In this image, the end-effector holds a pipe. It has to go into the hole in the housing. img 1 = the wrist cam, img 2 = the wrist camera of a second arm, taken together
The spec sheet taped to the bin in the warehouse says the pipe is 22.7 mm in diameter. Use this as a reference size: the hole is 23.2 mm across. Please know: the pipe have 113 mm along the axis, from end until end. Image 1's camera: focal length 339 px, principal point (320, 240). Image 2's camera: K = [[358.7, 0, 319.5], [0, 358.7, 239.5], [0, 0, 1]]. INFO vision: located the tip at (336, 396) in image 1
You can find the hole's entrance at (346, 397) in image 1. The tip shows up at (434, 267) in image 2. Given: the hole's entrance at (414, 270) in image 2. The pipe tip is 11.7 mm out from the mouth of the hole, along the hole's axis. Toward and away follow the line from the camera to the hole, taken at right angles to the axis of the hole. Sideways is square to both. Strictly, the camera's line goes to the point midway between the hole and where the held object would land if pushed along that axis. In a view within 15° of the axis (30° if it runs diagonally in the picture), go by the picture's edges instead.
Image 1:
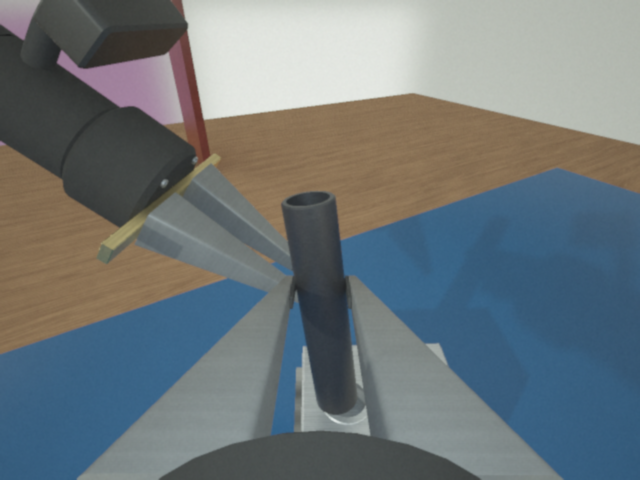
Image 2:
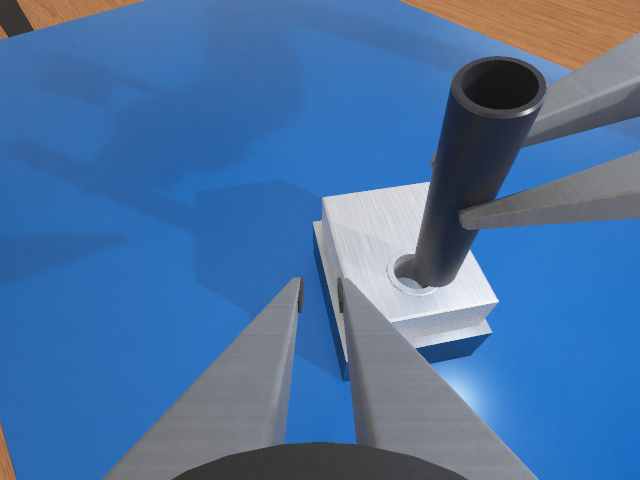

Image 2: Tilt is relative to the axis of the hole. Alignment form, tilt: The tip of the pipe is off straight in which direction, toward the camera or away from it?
The tip is off straight by 11.2° away from the camera.
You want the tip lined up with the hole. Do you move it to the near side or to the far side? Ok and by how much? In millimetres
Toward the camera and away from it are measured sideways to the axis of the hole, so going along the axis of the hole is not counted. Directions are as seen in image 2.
far side, 0.8 mm
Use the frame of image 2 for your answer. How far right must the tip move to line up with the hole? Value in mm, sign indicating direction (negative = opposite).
-8.9
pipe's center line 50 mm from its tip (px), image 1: (326, 322)
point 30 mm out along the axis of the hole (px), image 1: (348, 364)
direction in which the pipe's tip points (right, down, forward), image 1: [0.12, 0.90, 0.41]
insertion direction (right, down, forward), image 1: [0.00, 0.83, 0.55]
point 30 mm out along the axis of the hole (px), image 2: (427, 238)
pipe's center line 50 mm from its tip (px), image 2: (452, 216)
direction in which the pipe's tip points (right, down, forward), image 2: [0.14, 0.47, 0.87]
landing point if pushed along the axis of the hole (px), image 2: (429, 278)
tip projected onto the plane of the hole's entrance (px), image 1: (336, 408)
